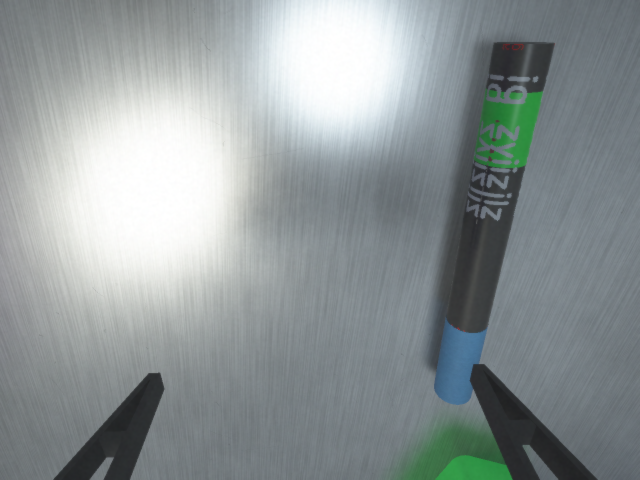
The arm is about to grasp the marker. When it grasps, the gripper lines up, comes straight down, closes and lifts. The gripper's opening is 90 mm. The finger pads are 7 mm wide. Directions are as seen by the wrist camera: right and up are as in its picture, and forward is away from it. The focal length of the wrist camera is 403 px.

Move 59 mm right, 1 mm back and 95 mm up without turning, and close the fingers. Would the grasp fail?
No

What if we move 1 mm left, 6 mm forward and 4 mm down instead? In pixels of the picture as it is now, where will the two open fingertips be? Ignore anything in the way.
(168, 386) and (461, 378)
